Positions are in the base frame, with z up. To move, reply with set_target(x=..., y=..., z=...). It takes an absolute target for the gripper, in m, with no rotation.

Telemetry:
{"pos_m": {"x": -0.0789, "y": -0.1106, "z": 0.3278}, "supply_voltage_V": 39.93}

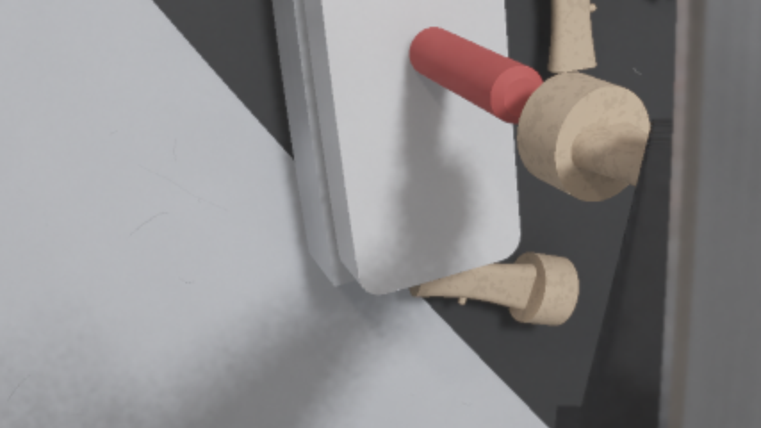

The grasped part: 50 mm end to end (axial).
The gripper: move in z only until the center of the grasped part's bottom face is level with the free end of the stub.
set_target(x=-0.0789, y=-0.1106, z=0.3181)
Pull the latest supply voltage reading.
39.93 V
